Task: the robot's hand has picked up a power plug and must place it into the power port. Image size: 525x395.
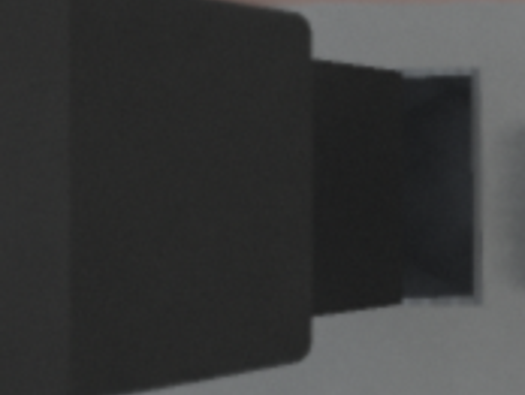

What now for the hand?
Swing the power plug's tail end 9° to the near side, pivoting on its tip. Move the power plug 1 mm to the near side. Then slide it straight in.

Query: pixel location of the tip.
(338, 187)

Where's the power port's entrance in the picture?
(401, 187)

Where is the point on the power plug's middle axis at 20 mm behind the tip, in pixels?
(96, 187)

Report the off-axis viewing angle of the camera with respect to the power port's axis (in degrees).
24°

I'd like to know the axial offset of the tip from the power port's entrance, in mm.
7 mm

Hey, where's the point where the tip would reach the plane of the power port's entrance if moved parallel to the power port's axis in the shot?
(382, 187)

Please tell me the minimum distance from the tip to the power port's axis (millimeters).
1 mm
